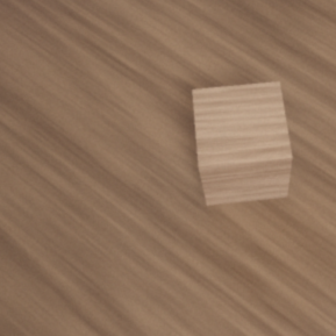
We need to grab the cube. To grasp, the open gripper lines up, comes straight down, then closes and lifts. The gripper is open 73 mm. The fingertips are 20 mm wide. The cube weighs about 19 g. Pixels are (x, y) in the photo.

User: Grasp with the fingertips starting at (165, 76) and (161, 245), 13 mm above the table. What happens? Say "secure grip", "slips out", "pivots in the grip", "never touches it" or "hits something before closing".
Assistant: never touches it
